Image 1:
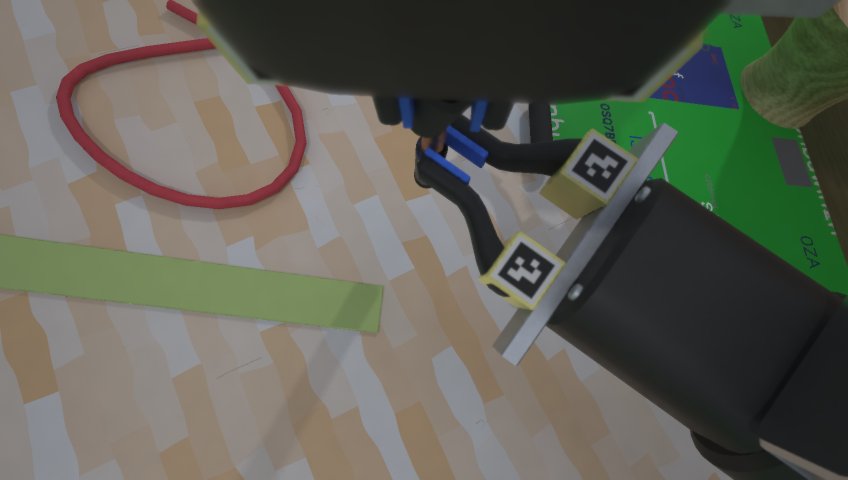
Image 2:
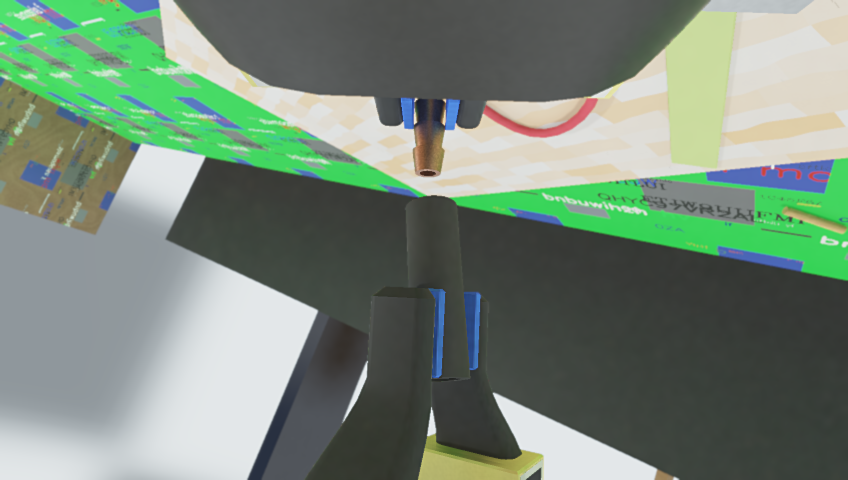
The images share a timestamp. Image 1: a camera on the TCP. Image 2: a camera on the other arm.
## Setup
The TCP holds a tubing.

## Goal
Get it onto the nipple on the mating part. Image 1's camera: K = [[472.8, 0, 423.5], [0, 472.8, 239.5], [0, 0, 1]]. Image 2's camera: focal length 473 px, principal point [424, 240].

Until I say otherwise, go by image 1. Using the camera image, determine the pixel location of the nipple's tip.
[435, 126]

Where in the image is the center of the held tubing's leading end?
[427, 116]

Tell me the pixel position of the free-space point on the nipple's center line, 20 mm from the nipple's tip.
[439, 102]

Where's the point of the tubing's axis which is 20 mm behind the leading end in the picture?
[437, 102]

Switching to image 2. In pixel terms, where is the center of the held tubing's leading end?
[431, 205]

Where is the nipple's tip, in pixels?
[427, 173]

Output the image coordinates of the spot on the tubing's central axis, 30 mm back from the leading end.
[438, 332]

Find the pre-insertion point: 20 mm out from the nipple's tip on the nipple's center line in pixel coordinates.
[425, 257]

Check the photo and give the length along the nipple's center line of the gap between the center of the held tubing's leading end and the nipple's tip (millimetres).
7.1 mm

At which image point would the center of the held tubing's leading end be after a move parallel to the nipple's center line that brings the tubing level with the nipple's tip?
[432, 177]

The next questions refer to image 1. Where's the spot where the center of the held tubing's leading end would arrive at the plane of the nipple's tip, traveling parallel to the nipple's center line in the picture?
[426, 124]

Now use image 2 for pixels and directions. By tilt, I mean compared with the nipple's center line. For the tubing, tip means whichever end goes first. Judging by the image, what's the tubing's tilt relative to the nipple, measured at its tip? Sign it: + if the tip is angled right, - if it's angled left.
-5°

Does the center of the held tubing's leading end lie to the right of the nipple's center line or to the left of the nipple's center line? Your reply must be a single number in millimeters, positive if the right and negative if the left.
+1.1

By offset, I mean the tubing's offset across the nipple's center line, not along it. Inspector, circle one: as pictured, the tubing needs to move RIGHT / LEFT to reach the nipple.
Left

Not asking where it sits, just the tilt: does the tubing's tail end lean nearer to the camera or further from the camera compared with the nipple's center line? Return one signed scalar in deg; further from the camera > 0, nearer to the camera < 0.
-9

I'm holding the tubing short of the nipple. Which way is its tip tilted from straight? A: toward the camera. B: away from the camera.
B

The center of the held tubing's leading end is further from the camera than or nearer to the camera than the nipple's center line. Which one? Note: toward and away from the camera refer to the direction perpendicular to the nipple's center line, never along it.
Further

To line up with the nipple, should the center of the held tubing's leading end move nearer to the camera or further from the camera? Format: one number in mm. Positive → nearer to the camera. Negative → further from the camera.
+2.6

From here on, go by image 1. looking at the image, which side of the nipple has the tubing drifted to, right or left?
left

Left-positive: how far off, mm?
2.8 mm
